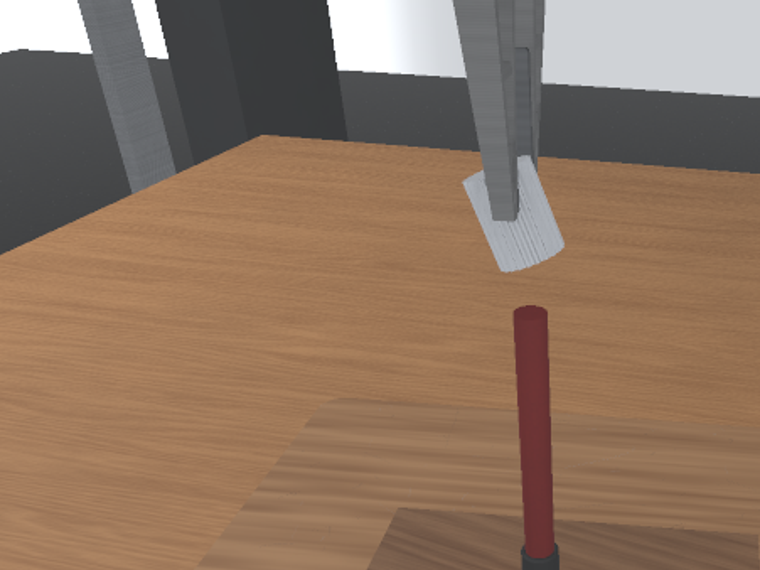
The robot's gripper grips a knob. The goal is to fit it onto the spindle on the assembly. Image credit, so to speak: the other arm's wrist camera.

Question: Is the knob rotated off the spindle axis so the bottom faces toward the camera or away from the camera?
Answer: toward

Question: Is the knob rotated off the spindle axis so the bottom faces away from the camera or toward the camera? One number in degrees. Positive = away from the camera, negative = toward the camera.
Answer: -9

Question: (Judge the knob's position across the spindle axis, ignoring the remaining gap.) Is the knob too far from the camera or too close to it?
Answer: Too far from the camera, by 5.0 mm.

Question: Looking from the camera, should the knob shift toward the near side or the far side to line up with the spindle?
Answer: Near side

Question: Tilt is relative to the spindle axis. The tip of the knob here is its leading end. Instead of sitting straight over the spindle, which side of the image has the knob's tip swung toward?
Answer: Right

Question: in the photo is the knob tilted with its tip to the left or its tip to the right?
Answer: right

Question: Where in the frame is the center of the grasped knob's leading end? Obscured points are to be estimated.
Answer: [532, 257]

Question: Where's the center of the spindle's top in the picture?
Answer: [530, 312]

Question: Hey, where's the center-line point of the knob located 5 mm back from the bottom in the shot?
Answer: [523, 235]

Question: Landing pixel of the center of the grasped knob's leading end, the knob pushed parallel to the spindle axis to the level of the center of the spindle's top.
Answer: [534, 302]
